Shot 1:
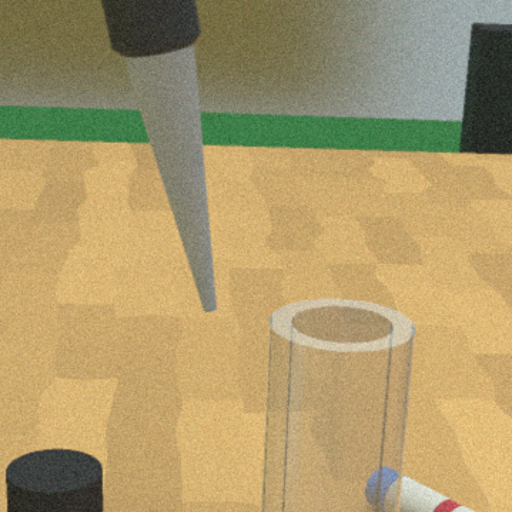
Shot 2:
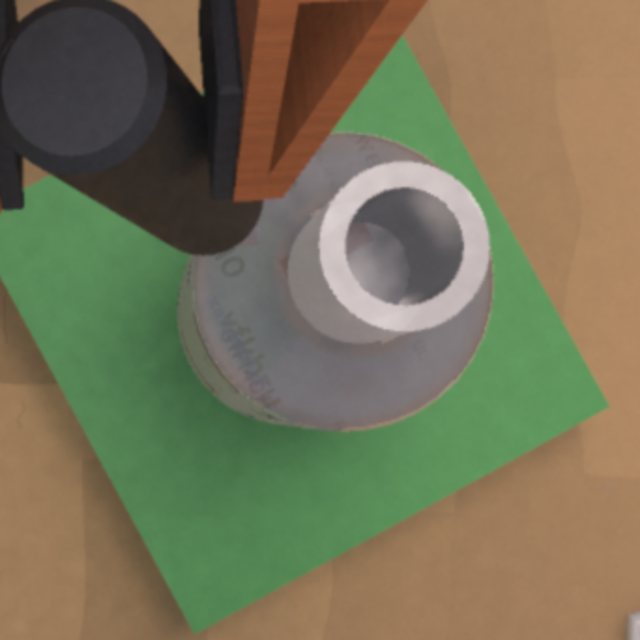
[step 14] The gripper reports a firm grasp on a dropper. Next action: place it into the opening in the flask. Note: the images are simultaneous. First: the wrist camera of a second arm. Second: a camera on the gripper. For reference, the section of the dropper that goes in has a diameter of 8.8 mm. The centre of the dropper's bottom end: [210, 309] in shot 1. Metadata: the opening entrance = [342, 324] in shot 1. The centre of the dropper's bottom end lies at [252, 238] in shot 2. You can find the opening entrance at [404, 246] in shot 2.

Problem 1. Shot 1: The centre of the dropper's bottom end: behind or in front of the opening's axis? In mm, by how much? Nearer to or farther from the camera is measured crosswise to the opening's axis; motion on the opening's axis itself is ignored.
0.7 mm in front
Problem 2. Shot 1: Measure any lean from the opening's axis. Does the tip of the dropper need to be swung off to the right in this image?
No.
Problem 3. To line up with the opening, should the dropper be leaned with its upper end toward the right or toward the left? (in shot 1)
Its upper end should be leaned toward the right.
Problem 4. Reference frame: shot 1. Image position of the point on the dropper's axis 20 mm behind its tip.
[180, 162]
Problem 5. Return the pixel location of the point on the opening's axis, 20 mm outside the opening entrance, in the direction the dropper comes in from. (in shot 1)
[352, 177]
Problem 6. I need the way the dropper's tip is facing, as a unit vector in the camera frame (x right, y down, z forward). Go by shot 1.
[0.14, 0.89, 0.42]
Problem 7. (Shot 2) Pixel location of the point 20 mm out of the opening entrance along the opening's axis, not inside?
[439, 226]
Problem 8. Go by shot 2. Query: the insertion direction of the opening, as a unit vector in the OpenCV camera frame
[0.00, 0.04, 1.00]
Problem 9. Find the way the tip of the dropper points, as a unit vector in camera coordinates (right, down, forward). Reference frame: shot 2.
[0.21, 0.05, 0.98]
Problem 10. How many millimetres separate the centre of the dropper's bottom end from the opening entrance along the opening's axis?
1.4 mm
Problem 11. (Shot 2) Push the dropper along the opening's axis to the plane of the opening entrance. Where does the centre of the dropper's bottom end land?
[251, 239]
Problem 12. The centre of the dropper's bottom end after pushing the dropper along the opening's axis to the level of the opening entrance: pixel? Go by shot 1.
[210, 319]
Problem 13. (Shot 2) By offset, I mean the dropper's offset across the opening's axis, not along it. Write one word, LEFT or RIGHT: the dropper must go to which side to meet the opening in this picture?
RIGHT
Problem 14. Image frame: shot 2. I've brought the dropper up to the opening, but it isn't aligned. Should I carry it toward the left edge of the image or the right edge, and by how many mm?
The right edge, 17.6 mm
